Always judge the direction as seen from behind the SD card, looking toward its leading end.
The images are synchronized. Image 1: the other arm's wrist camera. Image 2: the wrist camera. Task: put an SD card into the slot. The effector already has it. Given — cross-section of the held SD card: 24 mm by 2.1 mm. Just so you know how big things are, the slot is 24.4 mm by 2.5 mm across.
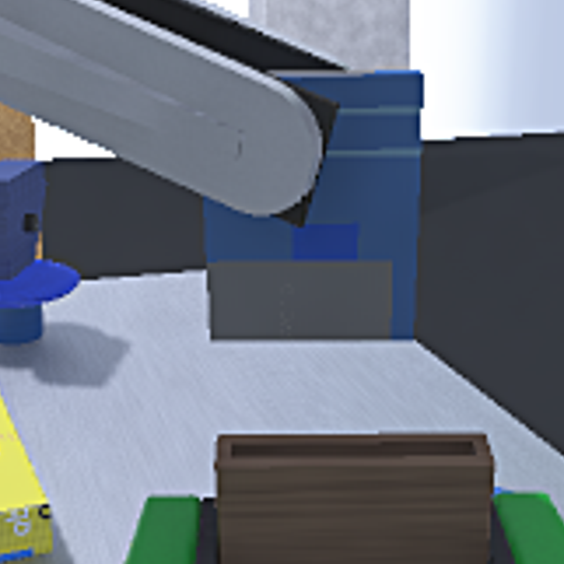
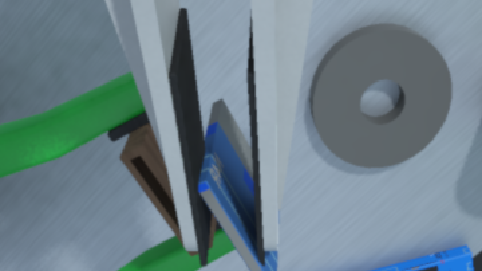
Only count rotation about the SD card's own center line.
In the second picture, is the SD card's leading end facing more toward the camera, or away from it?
Away
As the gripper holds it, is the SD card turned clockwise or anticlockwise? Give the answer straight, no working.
Anticlockwise
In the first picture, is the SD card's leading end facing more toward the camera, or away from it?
Away
